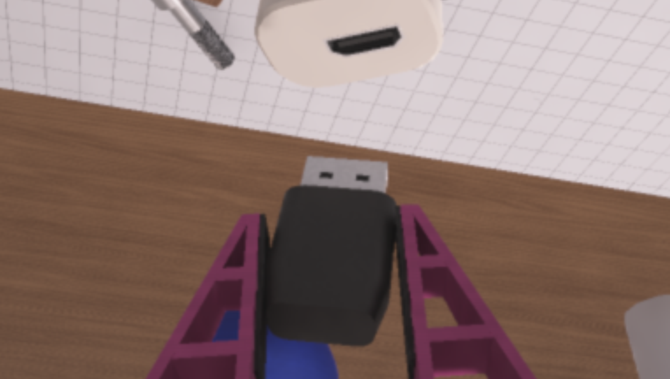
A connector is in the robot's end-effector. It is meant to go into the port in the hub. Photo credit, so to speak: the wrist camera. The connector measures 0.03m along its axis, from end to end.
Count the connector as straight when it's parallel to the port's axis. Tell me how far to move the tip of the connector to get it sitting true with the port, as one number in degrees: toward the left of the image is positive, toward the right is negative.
4°
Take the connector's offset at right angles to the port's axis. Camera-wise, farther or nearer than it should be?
Farther
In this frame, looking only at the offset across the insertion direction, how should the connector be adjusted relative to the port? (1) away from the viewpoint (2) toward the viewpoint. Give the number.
2
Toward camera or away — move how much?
4.8 mm toward the camera.
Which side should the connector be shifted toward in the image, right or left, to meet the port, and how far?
Right, 1.7 mm
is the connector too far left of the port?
yes
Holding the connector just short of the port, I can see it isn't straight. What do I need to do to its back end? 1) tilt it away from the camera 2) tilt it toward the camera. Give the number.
1
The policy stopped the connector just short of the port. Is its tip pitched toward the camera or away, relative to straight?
Its tip is pitched away from the camera.
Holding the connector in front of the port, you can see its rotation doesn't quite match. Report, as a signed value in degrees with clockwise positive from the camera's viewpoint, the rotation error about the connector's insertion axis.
+18 degrees
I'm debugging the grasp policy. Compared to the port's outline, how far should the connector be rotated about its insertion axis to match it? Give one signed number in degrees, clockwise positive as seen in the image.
-18°
